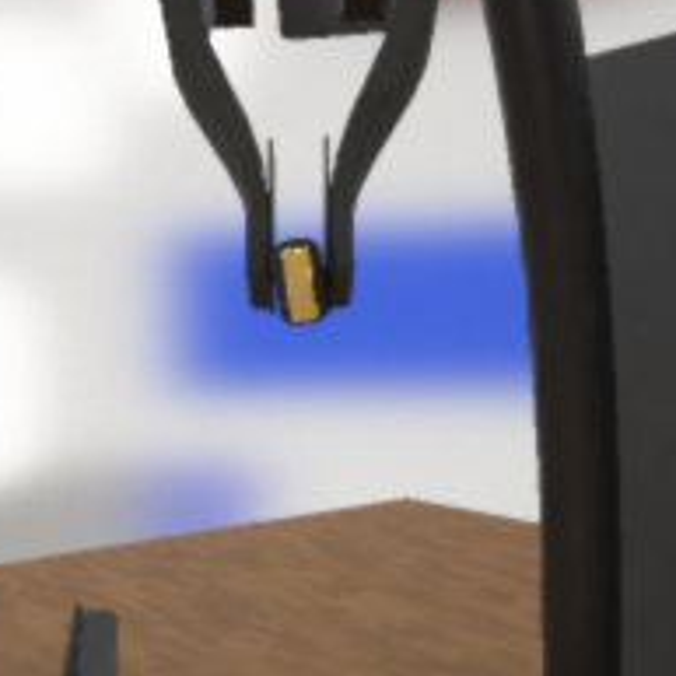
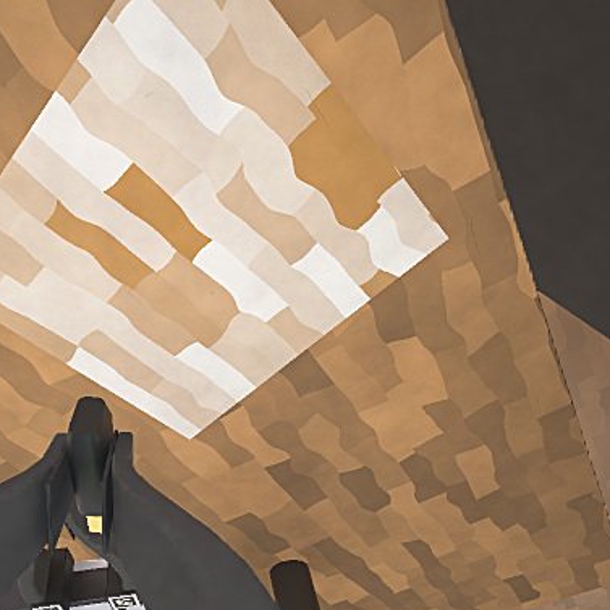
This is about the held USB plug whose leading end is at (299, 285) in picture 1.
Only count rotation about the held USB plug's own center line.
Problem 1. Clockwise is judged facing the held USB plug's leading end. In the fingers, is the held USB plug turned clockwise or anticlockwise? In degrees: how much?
7.6 degrees anticlockwise

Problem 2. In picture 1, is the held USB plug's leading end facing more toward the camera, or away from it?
toward

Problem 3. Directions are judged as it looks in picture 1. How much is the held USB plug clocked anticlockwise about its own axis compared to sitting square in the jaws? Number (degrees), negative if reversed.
7.6

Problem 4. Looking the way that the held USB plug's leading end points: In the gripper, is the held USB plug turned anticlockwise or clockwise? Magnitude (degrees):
7.6 degrees clockwise
